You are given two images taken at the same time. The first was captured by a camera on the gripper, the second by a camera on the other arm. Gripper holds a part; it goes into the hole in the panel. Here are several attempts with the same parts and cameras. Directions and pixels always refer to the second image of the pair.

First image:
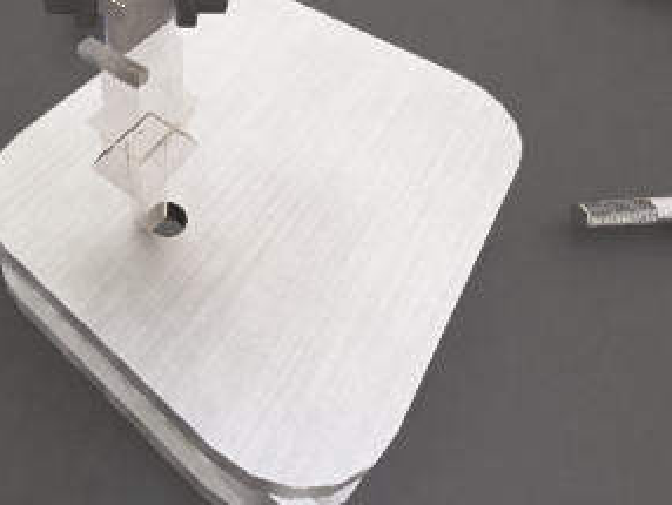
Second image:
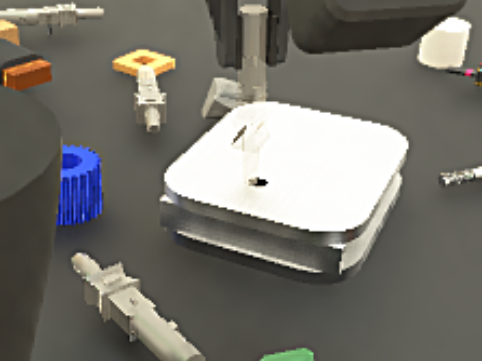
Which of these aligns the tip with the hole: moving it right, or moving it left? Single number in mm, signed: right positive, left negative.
2.8
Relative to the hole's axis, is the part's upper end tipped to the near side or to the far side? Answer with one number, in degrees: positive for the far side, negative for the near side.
-0.8
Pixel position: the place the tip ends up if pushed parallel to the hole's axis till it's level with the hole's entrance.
[250, 183]

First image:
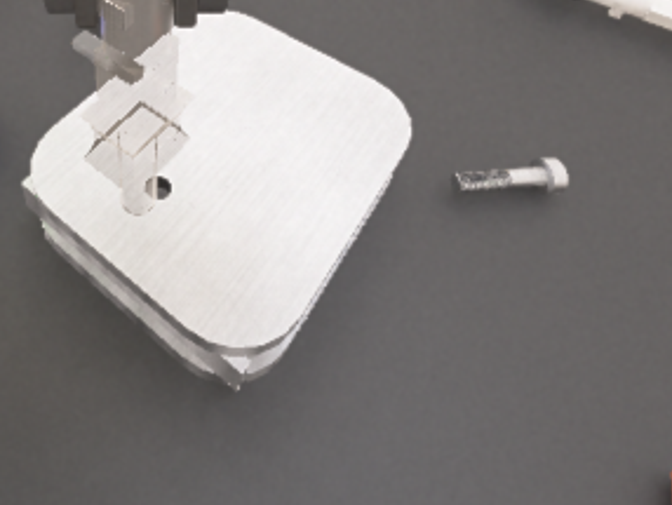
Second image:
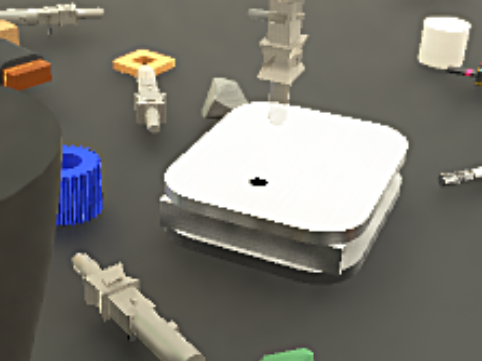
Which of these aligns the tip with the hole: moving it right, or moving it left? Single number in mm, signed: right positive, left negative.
-4.7
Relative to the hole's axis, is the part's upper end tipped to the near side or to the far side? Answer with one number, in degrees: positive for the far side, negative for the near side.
0.0
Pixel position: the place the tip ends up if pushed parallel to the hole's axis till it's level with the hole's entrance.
[269, 222]

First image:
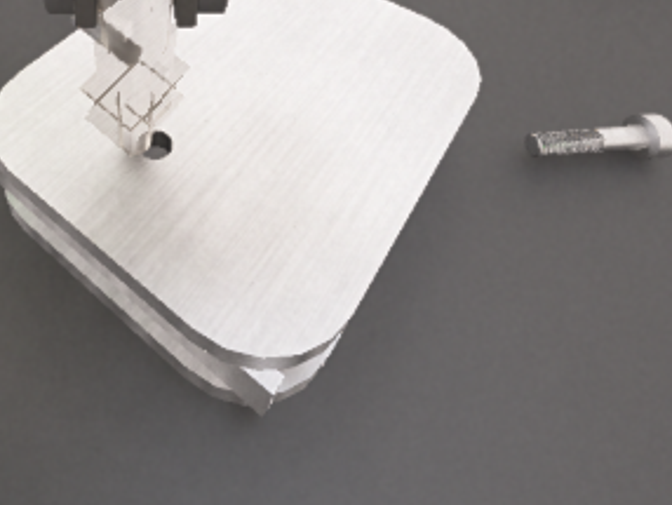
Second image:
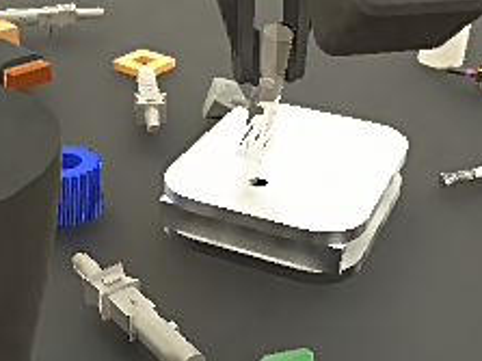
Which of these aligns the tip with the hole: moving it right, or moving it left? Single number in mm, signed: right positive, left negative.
3.3
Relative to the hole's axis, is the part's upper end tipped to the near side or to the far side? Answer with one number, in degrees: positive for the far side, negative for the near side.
-14.4
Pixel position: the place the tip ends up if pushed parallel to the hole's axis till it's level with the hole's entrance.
[248, 183]

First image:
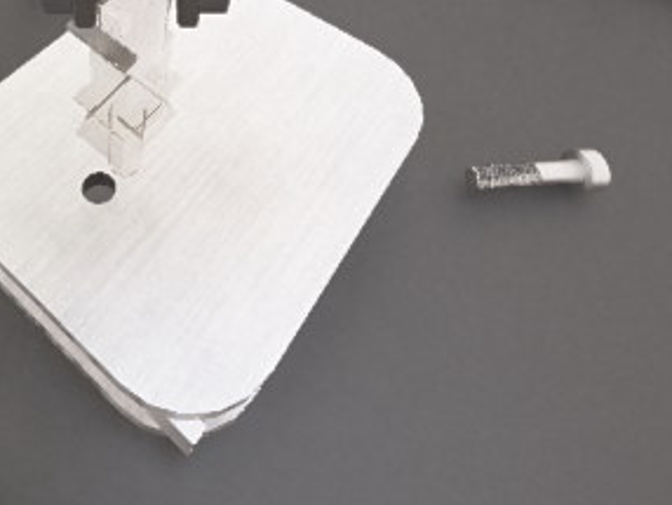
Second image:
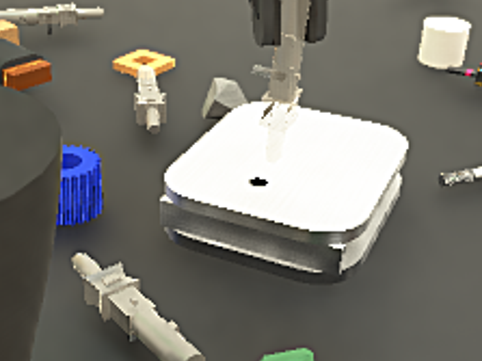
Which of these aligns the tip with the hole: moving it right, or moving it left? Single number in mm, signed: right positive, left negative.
-4.4
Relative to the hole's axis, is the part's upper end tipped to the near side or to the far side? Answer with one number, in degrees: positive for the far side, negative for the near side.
-4.5
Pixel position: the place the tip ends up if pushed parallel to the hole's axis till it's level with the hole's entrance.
[271, 180]

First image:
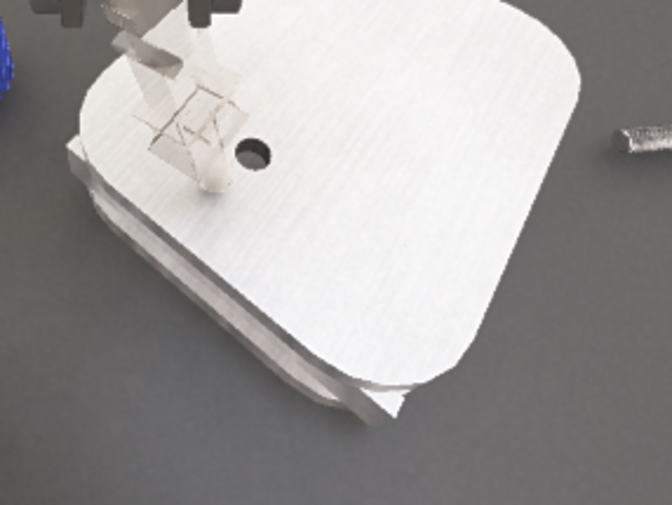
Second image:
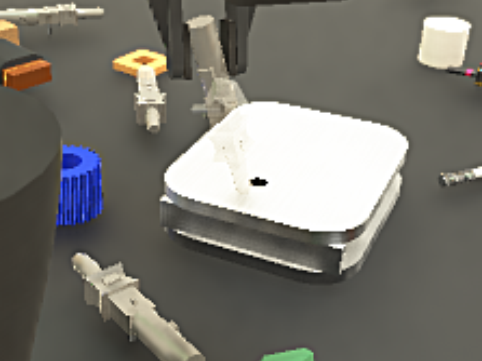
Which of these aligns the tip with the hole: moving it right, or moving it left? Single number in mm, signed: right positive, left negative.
4.5
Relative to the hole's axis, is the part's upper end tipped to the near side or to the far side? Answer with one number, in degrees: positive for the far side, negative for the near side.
-3.2
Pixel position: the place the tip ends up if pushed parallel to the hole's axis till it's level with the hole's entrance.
[244, 192]

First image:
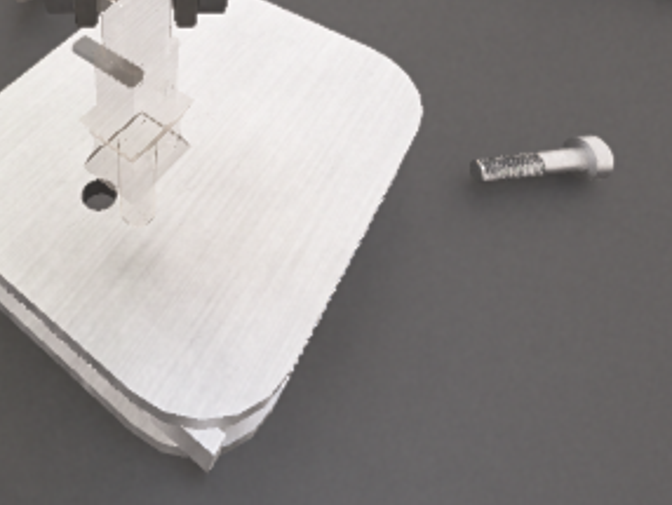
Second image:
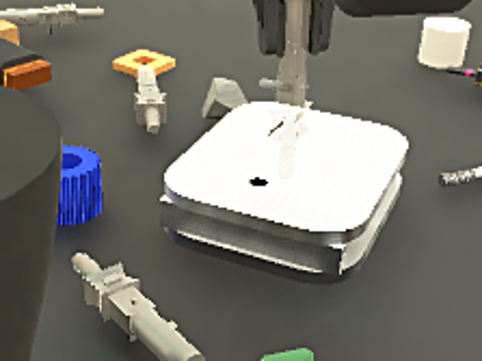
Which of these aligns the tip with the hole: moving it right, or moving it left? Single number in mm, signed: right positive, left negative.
-9.0
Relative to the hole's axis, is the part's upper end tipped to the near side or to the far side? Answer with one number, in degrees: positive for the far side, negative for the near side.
2.5
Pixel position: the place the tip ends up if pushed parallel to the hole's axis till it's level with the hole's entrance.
[284, 191]
